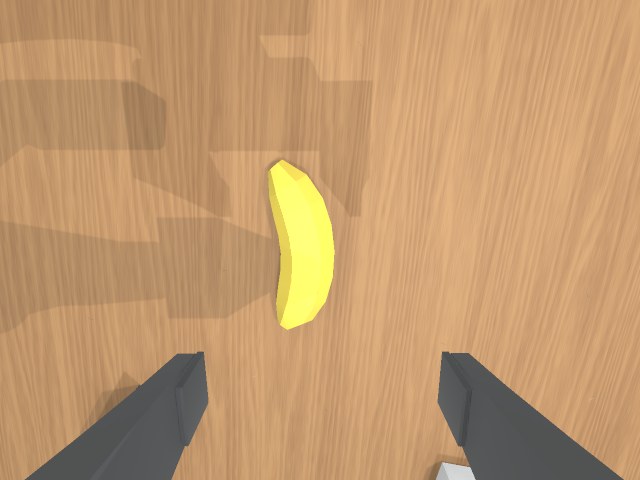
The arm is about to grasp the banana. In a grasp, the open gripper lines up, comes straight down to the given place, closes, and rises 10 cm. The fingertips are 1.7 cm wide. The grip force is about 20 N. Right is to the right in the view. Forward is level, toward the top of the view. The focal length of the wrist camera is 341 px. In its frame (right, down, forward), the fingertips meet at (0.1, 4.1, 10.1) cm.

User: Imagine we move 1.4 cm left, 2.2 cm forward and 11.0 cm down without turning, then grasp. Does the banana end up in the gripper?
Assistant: Yes

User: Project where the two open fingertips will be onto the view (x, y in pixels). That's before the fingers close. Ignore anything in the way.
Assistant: (240, 228) and (356, 227)

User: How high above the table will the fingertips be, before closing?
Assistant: 1.0 cm

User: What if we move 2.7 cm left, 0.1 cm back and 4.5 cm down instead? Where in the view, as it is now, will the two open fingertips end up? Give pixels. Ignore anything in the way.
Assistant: (178, 313) and (340, 313)

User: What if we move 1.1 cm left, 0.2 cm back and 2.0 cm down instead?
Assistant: (194, 347) and (387, 346)

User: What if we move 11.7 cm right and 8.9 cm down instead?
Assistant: (473, 275) and (599, 275)

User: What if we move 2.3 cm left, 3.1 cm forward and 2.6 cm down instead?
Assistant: (158, 252) and (356, 251)

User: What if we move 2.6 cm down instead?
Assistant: (230, 332) and (415, 332)

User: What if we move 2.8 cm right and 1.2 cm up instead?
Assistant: (297, 407) and (562, 407)

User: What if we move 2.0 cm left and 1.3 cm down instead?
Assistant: (159, 350) and (364, 350)
